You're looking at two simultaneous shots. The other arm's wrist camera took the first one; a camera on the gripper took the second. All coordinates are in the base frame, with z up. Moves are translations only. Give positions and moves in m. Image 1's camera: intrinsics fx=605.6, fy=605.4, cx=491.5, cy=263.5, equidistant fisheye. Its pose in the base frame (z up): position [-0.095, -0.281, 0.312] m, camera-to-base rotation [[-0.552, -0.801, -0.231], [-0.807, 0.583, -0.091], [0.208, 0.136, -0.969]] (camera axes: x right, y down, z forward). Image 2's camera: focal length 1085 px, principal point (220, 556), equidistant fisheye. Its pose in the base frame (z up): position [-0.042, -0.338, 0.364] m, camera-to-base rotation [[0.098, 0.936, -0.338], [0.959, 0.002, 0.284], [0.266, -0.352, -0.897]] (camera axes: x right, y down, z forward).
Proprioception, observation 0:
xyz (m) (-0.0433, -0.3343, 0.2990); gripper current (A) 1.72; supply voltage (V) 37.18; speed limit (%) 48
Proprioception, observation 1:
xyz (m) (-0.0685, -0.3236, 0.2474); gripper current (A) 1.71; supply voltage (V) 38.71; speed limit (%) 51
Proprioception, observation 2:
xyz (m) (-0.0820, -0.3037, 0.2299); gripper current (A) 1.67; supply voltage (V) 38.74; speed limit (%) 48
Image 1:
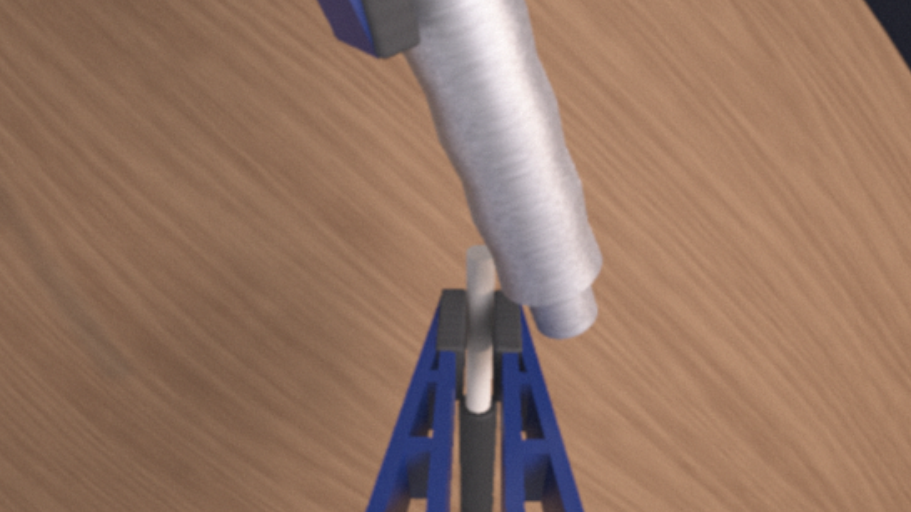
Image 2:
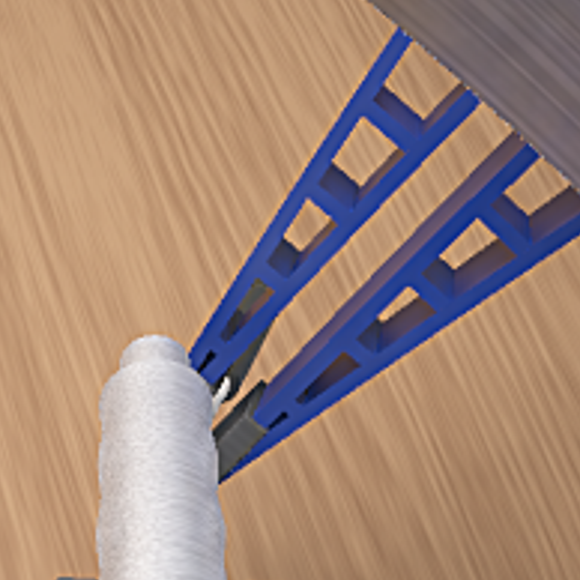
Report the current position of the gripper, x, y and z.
(-0.0820, -0.3037, 0.2299)
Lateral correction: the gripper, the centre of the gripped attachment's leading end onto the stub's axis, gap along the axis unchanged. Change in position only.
(0.0158, 0.0032, -0.0247)
